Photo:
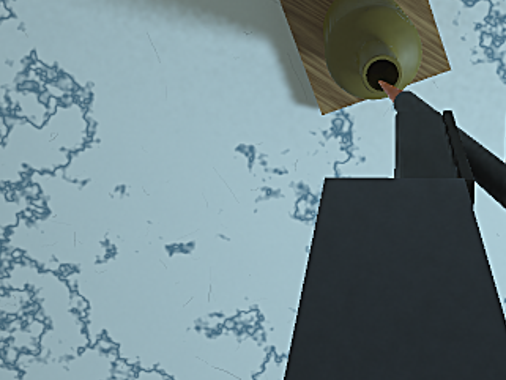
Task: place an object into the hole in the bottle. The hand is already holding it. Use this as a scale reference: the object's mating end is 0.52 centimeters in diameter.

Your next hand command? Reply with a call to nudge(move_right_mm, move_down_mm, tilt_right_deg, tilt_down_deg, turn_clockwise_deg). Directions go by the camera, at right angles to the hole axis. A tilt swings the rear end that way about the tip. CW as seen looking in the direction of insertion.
nudge(1.6, 0.4, -11, 0, 0)
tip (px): [380, 81]
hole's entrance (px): [382, 75]
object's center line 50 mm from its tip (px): [441, 132]
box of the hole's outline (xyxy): [366, 59, 398, 91]
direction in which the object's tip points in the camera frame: [-0.27, -0.16, 0.95]
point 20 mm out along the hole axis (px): [388, 91]
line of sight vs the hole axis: 14.5 deg
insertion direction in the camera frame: [-0.07, -0.17, 0.98]
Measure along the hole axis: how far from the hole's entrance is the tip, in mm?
Hard to tell from nearly end-on: roughly 0 to 18 mm. A side view would help.
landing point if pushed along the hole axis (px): [377, 73]
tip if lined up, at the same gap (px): [385, 83]
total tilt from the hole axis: 11.3 deg
